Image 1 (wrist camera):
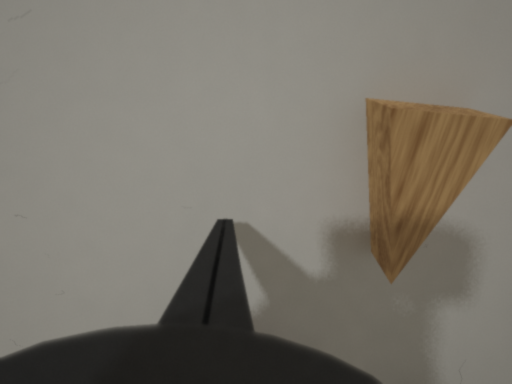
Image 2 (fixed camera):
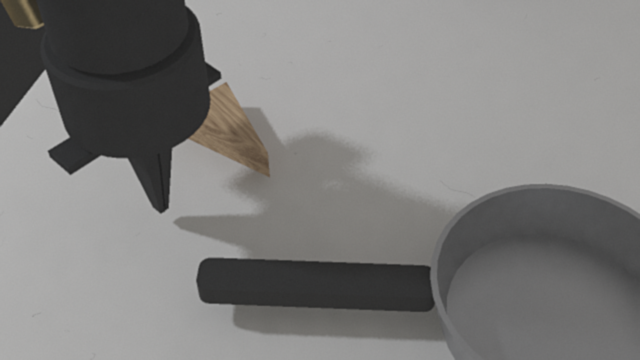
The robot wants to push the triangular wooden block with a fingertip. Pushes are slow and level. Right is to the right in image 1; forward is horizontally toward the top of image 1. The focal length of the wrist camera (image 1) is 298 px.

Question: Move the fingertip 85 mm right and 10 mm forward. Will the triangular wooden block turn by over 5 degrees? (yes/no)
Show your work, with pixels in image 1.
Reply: The push goes from [225, 225] to [422, 202].
In image 1, it goes mostly right.
The center of mass is at [413, 170].
The push's line passes below the center of mass.
Pushing right, below the center of mass, turns it counterclockwise.
Answer: yes

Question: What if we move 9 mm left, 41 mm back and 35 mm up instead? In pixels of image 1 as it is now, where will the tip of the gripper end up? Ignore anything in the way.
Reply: [201, 363]

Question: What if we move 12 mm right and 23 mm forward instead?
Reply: [252, 177]

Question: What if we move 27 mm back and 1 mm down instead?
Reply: [228, 272]
